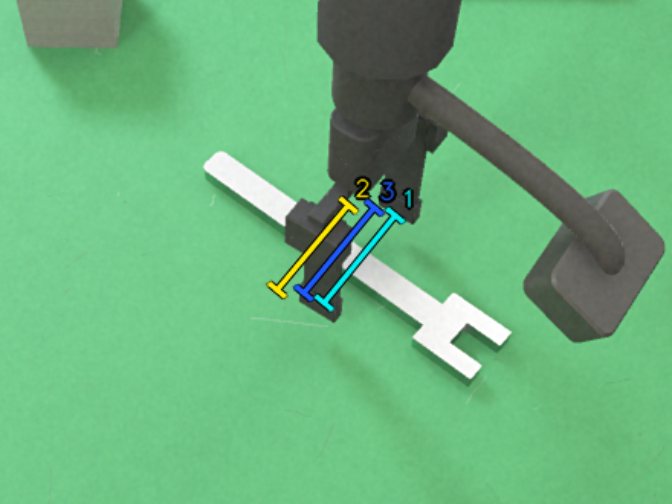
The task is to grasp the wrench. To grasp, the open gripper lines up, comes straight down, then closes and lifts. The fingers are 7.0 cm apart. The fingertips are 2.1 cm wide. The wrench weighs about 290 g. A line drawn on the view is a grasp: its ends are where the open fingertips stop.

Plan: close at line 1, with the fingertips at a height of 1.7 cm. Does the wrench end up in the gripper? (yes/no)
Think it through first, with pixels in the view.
Open fingertips: (324, 302) and (395, 215)
Way in: clear.
Between the pads: nothing. They close 0.7 cm short of it.
Answer: no
